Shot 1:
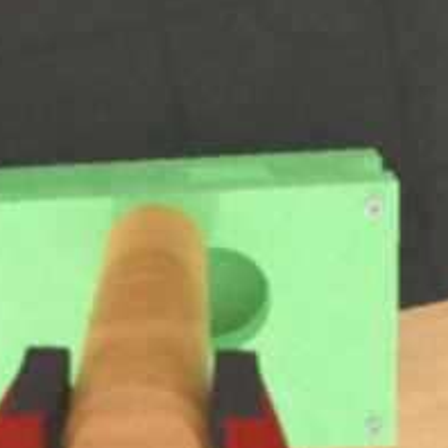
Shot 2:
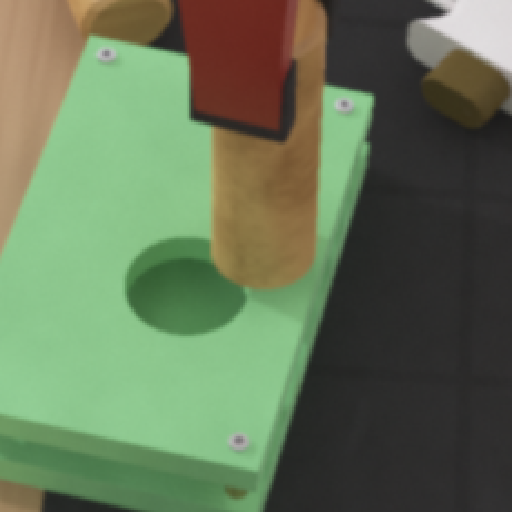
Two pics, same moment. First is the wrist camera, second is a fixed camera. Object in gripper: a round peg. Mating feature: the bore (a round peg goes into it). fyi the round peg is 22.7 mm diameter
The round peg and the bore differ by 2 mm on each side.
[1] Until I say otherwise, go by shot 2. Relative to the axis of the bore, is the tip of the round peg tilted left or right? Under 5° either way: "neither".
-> neither
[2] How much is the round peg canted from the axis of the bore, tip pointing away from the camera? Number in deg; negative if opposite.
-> -2
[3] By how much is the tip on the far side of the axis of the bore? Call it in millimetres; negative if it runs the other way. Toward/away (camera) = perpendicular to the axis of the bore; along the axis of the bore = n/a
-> +9
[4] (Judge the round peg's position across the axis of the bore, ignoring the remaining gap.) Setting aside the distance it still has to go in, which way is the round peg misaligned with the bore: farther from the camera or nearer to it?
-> Farther
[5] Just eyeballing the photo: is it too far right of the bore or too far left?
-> It's too far right.
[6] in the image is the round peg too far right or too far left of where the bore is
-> too far right
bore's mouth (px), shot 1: (212, 301)
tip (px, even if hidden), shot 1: (155, 249)
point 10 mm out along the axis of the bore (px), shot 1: (214, 321)
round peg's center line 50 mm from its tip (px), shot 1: (144, 372)
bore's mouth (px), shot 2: (186, 285)
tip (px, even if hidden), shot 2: (263, 254)
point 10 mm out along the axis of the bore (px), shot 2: (187, 256)
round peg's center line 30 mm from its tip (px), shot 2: (265, 161)
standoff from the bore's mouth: 1 mm
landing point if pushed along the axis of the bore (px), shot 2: (263, 256)
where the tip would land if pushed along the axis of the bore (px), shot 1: (155, 247)
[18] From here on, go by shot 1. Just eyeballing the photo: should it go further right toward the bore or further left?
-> It should go further right.
